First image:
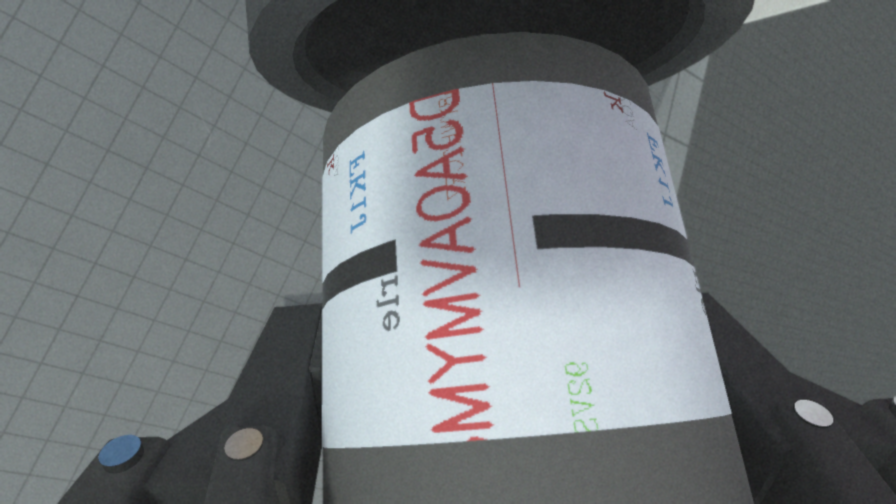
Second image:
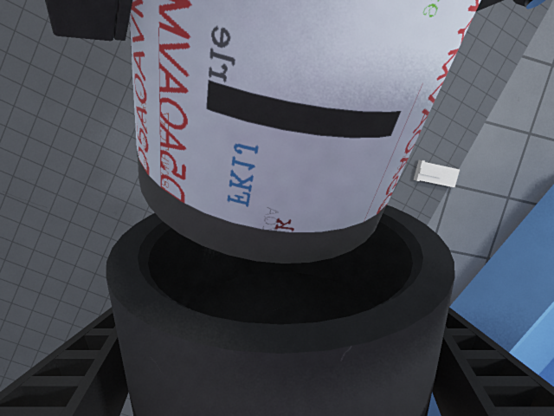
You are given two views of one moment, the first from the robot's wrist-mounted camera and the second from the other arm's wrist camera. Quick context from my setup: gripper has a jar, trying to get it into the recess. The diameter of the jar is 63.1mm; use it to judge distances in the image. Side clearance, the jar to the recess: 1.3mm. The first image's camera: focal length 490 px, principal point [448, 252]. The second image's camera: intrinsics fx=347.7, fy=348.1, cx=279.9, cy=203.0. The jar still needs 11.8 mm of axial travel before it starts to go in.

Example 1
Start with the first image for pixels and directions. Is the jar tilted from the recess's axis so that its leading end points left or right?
left
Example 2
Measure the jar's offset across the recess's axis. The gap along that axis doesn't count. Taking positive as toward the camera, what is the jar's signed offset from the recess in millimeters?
-8.8 mm
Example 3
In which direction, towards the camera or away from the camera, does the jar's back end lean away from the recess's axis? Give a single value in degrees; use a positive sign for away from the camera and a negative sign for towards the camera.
-19
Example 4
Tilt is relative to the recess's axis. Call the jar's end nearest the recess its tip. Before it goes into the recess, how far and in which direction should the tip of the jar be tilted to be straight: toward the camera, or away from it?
19° toward the camera
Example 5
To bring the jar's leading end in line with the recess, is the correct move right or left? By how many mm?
right, 2.4 mm
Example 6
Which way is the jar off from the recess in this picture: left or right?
left
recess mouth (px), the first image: [491, 65]
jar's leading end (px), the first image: [483, 141]
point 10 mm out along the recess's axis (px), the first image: [495, 120]
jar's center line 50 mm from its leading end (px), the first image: [514, 399]
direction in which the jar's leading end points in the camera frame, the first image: [-0.08, -0.94, 0.32]
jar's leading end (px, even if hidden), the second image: [264, 182]
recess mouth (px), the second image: [280, 235]
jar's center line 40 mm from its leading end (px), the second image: [295, 20]
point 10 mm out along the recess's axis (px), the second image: [280, 198]
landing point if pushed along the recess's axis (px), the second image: [265, 222]
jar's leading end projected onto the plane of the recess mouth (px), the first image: [479, 82]
